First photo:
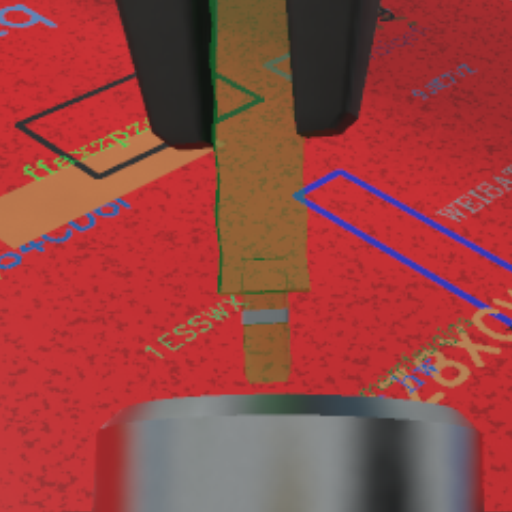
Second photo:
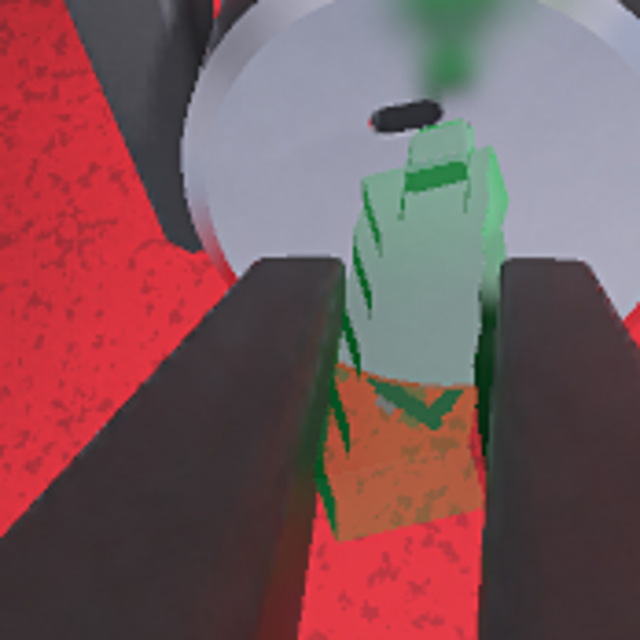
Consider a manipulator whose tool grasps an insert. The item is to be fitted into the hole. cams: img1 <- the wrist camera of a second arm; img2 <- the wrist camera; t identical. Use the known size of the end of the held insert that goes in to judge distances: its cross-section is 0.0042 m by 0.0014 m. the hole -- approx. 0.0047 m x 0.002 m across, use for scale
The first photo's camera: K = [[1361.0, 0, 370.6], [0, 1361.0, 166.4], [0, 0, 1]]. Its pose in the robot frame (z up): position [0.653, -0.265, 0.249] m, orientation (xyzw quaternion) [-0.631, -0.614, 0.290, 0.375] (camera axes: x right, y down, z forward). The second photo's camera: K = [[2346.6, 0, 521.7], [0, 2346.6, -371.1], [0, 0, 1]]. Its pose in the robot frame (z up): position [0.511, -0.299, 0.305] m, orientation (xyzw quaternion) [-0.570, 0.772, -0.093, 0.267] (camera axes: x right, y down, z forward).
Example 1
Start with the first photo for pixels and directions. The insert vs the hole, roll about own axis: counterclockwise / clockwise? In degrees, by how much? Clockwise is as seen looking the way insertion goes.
1 degree counterclockwise
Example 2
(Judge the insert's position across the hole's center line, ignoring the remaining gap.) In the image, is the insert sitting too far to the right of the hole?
No
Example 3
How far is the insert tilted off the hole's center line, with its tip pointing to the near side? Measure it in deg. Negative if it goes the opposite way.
-7
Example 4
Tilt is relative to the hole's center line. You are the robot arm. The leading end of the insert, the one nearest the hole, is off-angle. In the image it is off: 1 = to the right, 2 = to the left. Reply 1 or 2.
1
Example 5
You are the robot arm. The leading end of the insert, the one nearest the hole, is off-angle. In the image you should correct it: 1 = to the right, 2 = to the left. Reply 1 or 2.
2
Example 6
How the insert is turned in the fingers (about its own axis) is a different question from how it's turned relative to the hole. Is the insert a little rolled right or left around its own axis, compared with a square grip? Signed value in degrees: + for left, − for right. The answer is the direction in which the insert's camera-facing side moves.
-15
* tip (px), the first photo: x=268, y=382
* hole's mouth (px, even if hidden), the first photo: x=296, y=408
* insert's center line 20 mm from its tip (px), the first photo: x=259, y=160
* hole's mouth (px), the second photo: x=406, y=119
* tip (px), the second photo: x=442, y=131
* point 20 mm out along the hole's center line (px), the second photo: x=378, y=310
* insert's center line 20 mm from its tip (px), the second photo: x=424, y=287
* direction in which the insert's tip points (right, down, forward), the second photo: [0.02, -0.23, 0.97]
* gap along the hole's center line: 2.3 mm
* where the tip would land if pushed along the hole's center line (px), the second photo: x=444, y=112
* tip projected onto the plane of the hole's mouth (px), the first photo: x=267, y=408
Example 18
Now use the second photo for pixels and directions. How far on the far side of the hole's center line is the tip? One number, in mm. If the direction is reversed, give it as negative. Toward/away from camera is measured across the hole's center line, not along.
-0.9
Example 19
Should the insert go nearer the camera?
No
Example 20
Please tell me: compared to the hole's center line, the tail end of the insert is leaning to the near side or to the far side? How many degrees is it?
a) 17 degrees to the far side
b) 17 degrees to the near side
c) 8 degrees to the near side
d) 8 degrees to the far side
c
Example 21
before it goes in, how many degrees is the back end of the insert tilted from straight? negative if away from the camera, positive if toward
+8°
